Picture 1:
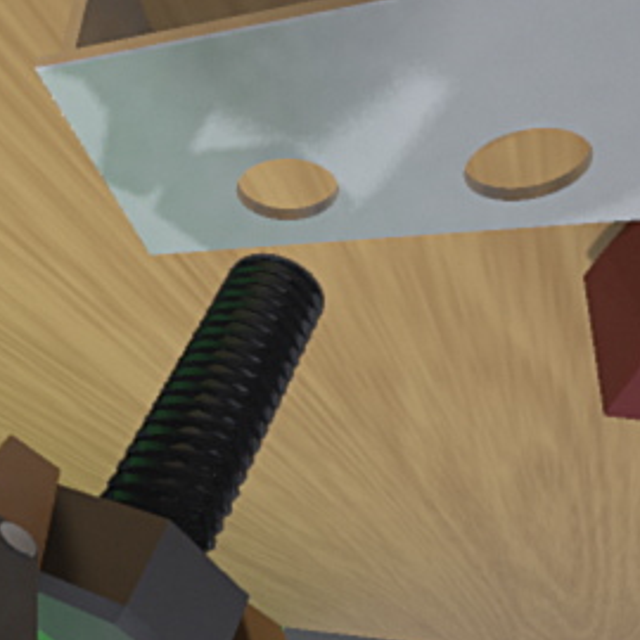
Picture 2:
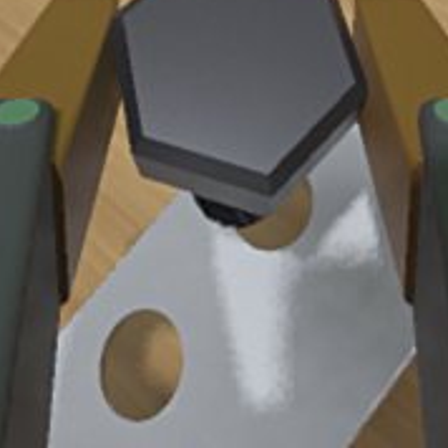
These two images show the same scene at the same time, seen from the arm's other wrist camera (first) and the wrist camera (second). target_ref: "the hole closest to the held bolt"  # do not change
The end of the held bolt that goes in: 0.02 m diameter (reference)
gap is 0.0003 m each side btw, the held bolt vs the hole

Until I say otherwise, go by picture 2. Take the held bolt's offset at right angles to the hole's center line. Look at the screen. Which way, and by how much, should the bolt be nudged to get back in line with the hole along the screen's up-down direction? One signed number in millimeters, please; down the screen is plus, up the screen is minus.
-1.0 mm
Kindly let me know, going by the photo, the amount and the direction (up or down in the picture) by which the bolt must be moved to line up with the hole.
Up, 1.0 mm
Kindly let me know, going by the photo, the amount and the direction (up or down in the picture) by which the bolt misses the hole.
Down, 1.0 mm
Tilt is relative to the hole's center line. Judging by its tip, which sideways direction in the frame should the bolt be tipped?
Right
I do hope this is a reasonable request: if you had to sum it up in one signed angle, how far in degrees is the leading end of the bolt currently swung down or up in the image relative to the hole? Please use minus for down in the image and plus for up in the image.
+4°
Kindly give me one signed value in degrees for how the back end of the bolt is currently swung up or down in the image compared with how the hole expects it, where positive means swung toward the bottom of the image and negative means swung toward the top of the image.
+4°
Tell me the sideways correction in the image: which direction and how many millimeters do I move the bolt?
Left, 0.8 mm
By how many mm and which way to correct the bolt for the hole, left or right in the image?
0.8 mm left
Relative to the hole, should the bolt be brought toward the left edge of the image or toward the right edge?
It should be brought toward the left edge.
